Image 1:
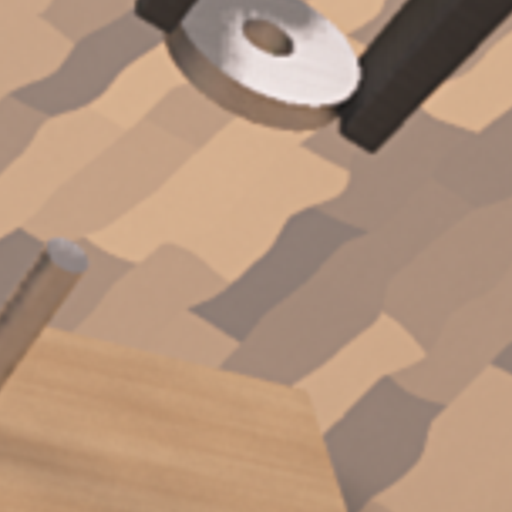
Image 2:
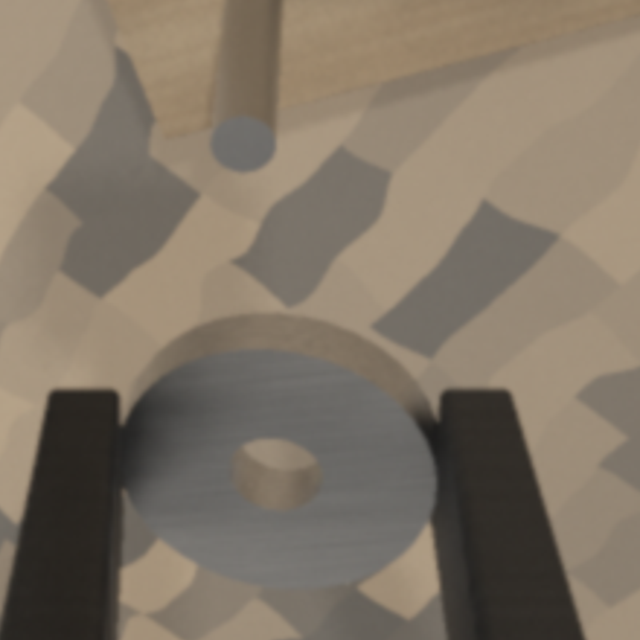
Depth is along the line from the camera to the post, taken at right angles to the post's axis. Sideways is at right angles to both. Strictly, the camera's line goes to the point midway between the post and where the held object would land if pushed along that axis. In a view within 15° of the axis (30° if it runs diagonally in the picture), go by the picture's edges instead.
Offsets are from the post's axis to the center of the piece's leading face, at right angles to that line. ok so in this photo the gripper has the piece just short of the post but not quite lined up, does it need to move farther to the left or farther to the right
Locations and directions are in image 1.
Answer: farther to the left

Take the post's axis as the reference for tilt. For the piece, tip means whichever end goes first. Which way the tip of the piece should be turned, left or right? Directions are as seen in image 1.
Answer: It should be turned to the left.

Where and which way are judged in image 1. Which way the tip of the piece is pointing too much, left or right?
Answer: It points too much to the right.
